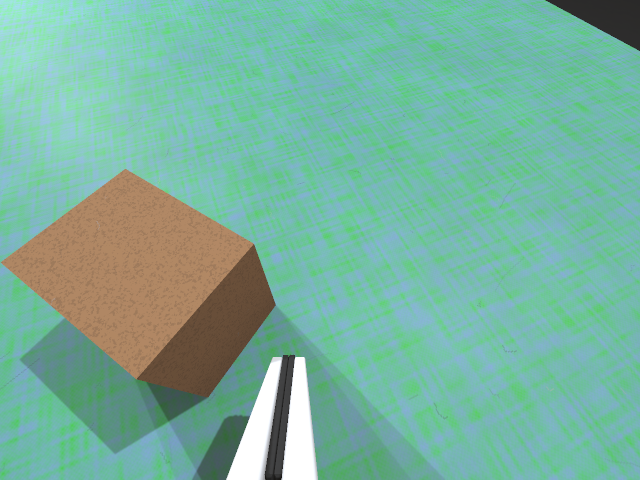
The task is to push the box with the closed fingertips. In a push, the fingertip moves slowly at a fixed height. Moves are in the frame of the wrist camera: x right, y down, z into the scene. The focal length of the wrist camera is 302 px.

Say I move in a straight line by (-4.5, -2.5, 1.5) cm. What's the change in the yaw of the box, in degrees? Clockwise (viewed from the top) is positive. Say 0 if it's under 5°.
0
